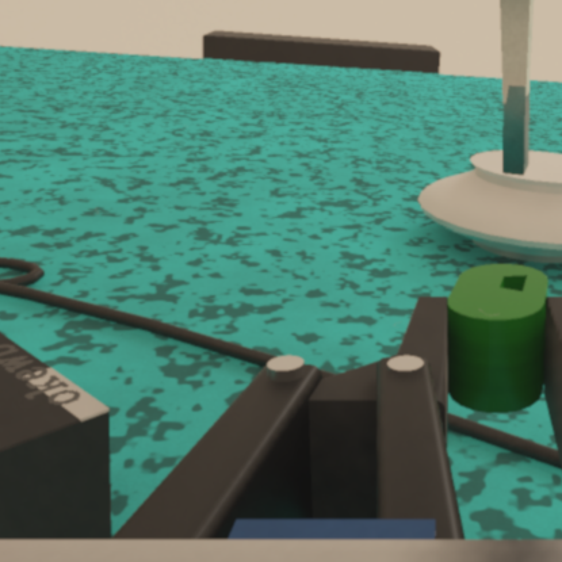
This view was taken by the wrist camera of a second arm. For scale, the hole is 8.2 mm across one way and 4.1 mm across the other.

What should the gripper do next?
It's lined up and straight, so slide it straight in.
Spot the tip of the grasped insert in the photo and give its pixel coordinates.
(515, 170)
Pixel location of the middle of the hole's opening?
(513, 282)
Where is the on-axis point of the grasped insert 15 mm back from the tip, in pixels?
(516, 81)
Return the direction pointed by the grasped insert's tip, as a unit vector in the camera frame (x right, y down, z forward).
[0.01, 0.97, 0.22]
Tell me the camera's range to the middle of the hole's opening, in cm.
14.1 cm
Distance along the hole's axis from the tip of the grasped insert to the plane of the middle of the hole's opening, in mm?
20.0 mm
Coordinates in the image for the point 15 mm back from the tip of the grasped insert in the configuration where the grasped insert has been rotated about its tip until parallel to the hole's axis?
(516, 81)
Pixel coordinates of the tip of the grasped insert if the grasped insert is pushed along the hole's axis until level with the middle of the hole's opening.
(514, 282)
